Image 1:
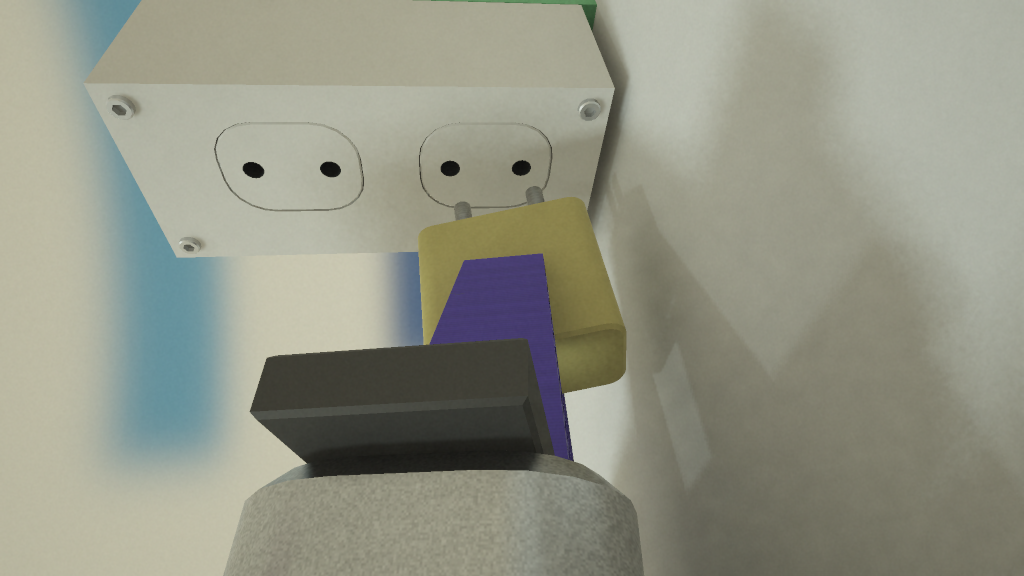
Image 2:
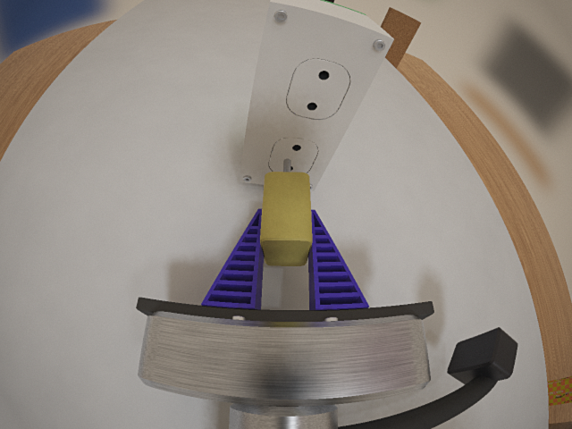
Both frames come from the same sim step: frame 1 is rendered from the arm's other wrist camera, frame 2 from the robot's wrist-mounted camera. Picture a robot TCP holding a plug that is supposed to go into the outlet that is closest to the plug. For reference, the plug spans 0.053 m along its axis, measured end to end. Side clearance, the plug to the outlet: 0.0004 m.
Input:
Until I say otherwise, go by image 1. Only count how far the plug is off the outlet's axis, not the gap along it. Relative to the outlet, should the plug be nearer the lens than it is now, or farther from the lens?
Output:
Nearer
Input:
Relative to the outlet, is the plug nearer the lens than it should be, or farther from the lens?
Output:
Farther
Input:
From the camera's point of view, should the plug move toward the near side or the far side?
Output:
Toward the near side.
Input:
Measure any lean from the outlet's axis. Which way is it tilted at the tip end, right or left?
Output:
left
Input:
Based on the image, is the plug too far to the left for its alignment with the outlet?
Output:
No
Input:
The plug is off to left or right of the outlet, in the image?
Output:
Right
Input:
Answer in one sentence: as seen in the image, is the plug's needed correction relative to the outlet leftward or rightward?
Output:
Its needed correction is leftward.
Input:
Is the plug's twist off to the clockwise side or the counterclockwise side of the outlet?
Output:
counterclockwise
